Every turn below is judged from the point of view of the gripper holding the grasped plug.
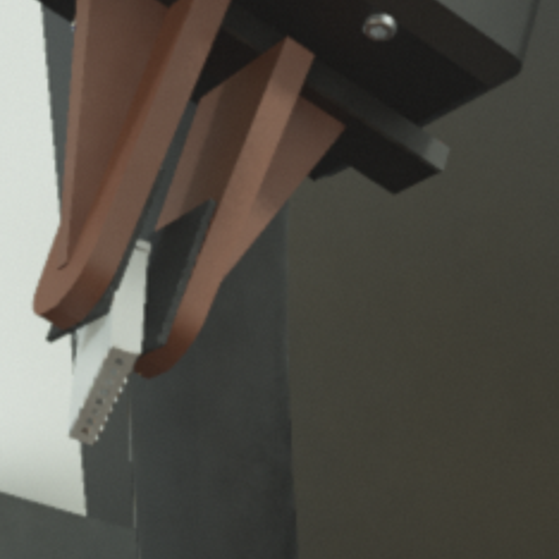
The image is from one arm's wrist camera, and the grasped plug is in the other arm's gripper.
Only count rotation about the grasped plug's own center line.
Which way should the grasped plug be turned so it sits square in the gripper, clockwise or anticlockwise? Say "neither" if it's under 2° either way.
Anticlockwise
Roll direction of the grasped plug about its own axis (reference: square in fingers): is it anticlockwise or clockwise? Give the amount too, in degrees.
Clockwise, 15°
